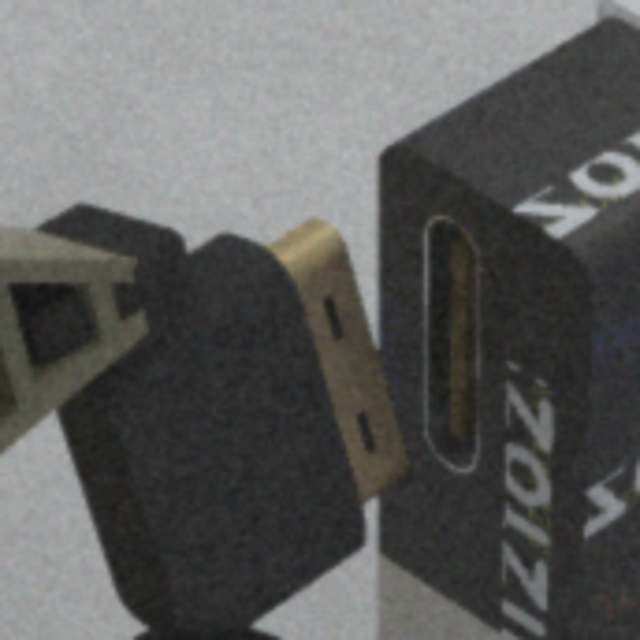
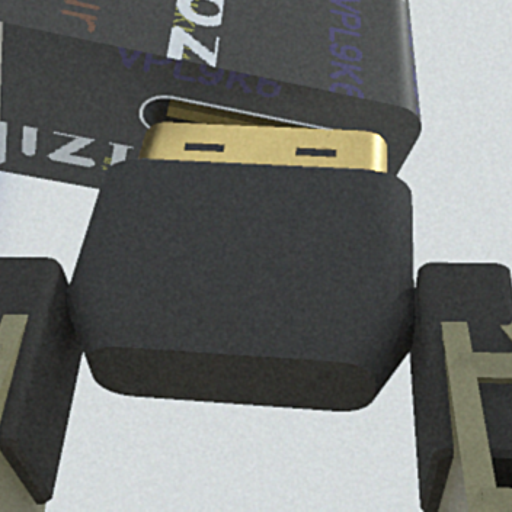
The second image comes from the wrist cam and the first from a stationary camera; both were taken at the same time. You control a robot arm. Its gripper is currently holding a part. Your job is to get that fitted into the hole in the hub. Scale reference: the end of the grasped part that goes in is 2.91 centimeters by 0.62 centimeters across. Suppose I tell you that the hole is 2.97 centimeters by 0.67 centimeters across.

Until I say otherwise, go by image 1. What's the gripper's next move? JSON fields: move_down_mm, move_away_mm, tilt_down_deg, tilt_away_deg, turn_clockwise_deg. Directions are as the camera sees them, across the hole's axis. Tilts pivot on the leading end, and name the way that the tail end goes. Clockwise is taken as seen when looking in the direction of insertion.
{"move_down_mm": 4.5, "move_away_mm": -3.8, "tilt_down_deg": -2, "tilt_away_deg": -4, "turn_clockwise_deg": 17}

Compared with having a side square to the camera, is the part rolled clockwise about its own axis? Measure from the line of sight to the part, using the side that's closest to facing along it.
yes
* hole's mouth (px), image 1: [452, 346]
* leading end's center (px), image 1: [359, 348]
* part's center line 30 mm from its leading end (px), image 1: [124, 503]
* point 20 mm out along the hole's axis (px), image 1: [302, 439]
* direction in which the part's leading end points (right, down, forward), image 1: [0.67, -0.53, 0.52]
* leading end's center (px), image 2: [264, 143]
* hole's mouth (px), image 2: [255, 133]
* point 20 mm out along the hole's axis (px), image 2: [246, 262]
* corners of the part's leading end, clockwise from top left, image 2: [144, 120], [386, 130], [383, 166], [151, 155]
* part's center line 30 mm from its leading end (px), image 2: [231, 369]
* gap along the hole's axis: 7 mm
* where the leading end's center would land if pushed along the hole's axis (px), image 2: [267, 103]
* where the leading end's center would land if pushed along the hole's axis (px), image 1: [408, 318]
